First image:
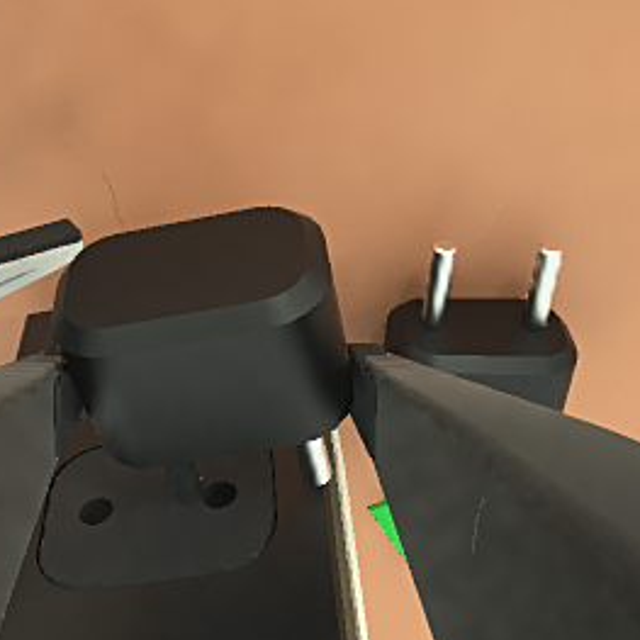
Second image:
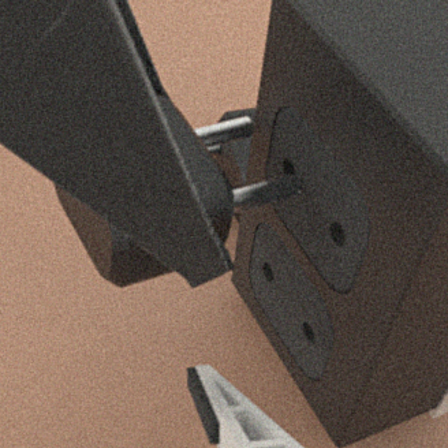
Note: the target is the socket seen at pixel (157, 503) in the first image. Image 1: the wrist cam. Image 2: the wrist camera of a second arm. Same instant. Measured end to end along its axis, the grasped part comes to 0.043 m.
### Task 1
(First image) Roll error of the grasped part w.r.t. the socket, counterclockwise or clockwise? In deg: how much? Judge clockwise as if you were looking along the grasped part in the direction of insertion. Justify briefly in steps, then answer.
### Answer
Across its tip, its midline runs from (177, 497) to (331, 473)
Matched to the socket, that would run from (177, 497) to (331, 473)
So it's rolled about 0°
Answer: 0°
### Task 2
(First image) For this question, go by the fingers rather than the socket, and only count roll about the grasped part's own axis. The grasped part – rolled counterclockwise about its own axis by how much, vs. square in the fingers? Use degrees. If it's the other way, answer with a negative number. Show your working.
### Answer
Across its tip, its midline runs from (177, 497) to (331, 473)
Square in the fingers, that would run from (177, 496) to (331, 474)
So it's rolled about 1° counterclockwise
Answer: 1
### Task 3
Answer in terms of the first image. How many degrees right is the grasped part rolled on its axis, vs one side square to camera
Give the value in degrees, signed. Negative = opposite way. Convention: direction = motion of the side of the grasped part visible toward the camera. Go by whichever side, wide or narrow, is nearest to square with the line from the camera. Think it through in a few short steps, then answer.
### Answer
Across its tip, its midline runs from (177, 497) to (331, 473)
Square to the camera, that would run from (178, 509) to (328, 461)
So it's rolled about 12° left
Answer: -12
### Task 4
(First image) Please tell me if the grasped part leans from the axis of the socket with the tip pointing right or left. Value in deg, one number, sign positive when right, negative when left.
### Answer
2
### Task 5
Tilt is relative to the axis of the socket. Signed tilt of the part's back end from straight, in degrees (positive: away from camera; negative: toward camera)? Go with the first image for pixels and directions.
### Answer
-5°
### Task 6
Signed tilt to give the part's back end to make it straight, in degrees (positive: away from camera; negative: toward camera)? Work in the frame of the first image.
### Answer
+5°
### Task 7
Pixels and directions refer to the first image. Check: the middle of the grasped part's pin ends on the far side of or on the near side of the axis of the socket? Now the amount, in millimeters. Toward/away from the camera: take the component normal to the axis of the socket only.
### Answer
near side, 3.4 mm
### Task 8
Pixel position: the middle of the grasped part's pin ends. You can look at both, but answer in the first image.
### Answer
(253, 485)
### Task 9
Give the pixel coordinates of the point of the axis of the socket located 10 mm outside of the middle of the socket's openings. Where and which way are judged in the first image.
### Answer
(141, 455)
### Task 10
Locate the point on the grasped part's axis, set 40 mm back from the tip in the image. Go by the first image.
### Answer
(189, 283)
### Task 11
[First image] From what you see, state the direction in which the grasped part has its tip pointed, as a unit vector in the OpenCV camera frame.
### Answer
[0.23, 0.75, 0.61]
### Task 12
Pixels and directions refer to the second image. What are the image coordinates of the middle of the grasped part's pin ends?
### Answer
(272, 154)
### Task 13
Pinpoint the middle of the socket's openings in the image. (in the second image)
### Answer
(312, 201)
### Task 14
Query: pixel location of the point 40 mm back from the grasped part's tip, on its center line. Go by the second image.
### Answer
(94, 201)
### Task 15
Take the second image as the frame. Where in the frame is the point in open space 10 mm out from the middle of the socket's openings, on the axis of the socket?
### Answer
(268, 216)
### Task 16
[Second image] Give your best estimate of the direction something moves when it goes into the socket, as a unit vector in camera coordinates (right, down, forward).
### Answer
[0.91, -0.33, 0.24]
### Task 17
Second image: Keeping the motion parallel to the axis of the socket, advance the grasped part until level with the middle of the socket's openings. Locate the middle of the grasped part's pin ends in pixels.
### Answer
(276, 153)
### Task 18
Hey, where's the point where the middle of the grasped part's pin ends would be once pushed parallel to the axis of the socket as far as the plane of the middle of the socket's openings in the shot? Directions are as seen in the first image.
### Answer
(254, 490)
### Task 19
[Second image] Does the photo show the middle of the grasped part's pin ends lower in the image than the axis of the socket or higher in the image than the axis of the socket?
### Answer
higher
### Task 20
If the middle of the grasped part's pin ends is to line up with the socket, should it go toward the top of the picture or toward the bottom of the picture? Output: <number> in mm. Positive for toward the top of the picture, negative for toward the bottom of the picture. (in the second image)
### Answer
-11.5
